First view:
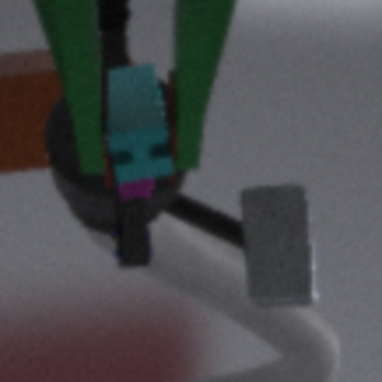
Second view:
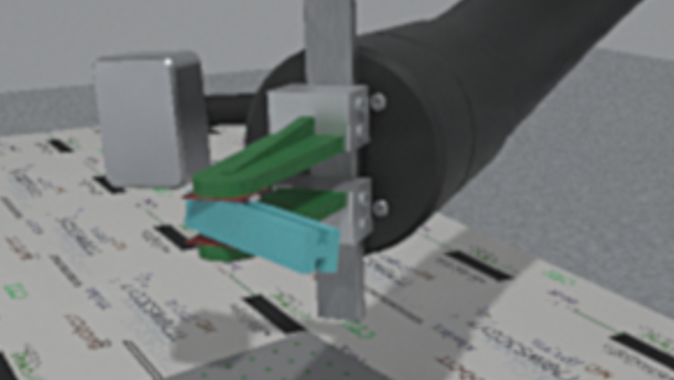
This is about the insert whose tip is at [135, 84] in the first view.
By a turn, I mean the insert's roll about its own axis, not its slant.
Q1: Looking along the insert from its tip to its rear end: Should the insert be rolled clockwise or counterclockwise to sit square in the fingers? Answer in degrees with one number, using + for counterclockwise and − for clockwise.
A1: 10
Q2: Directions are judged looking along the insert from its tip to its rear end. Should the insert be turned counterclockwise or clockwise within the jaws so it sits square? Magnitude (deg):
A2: counterclockwise, 10 deg
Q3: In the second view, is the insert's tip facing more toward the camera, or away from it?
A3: toward
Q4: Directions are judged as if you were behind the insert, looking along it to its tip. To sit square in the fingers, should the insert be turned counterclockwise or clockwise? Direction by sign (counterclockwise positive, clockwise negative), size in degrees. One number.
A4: -10
